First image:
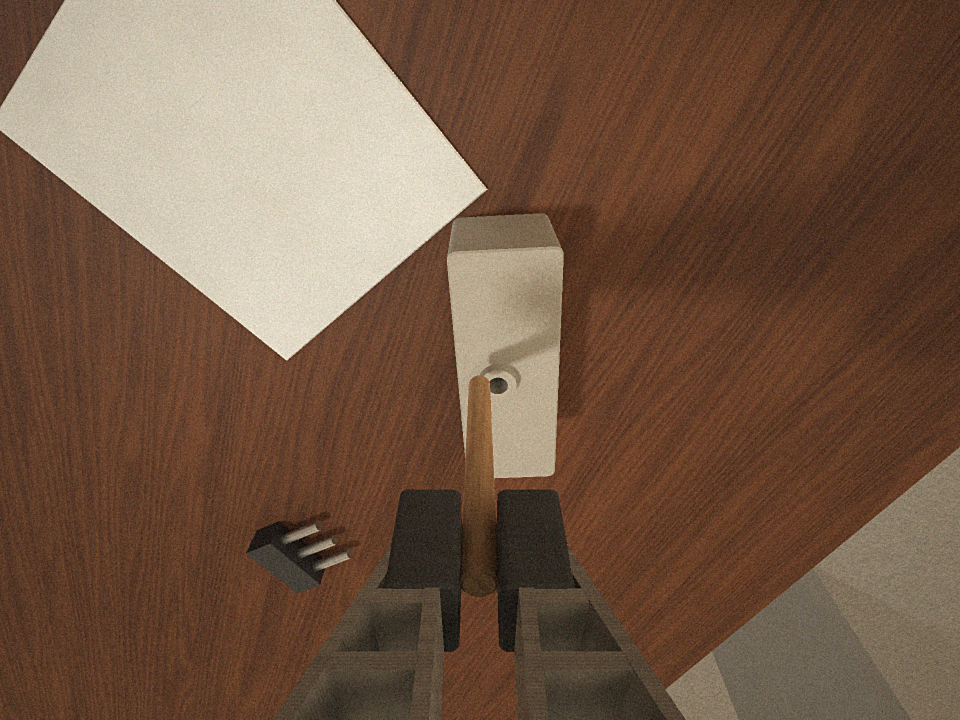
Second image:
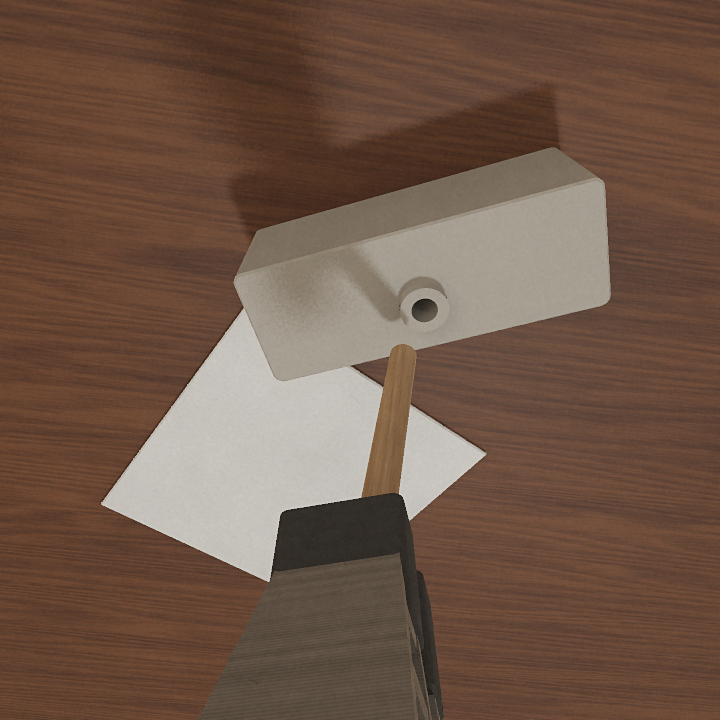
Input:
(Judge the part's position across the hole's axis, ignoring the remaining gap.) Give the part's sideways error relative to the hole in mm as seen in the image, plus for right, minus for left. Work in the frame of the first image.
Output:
-5.4 mm
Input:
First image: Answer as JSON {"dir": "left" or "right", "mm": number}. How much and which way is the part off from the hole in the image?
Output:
{"dir": "left", "mm": 5.4}
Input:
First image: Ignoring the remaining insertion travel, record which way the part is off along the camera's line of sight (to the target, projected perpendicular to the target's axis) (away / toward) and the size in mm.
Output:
Toward, 6.9 mm
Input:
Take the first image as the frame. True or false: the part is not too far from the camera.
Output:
True
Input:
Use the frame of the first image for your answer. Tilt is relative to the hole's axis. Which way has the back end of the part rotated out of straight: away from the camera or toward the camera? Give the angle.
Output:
Toward the camera, 9°
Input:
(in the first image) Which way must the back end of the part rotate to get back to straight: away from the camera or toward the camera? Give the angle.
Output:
Away from the camera, 9°
